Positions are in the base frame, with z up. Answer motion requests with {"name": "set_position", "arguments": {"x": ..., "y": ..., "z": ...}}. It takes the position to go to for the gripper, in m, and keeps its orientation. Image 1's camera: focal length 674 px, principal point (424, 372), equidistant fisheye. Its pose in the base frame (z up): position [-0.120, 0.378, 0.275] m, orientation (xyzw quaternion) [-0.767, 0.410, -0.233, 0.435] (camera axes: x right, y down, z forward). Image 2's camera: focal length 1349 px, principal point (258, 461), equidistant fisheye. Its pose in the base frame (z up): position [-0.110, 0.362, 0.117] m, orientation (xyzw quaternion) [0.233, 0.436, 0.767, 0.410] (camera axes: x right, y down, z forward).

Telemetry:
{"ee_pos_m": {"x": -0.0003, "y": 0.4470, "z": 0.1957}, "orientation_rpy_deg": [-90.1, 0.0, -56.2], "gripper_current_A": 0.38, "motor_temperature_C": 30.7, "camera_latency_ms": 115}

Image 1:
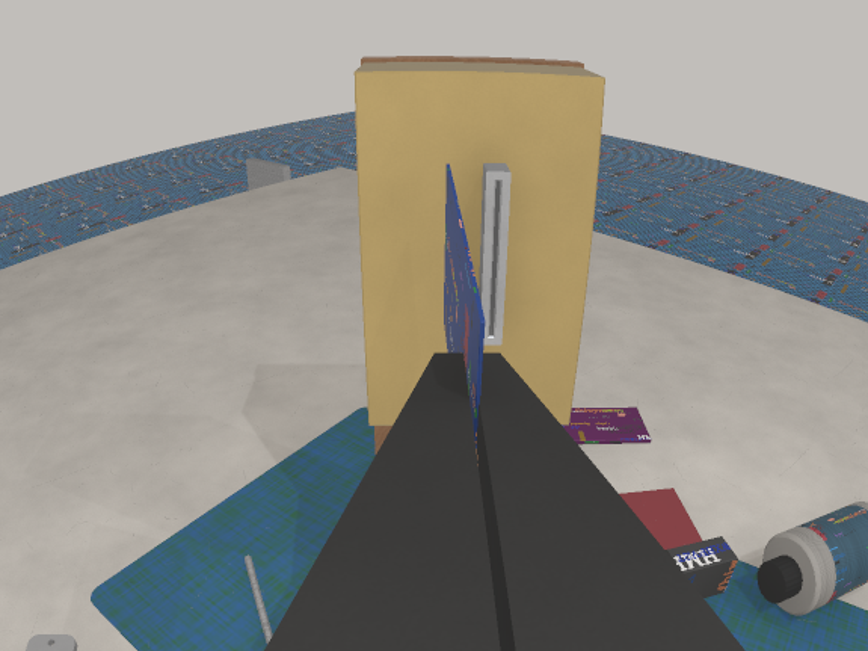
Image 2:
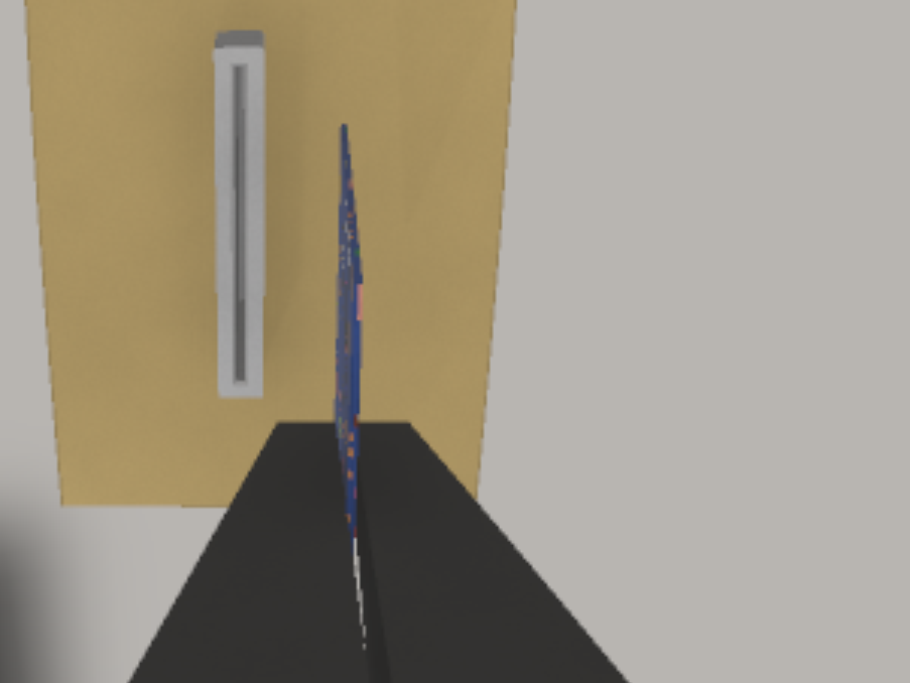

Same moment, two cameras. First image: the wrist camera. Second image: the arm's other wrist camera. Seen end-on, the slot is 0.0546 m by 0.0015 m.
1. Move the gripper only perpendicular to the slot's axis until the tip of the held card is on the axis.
{"name": "set_position", "arguments": {"x": 0.0086, "y": 0.4337, "z": 0.1878}}
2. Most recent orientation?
[-90.1, 0.0, -56.2]
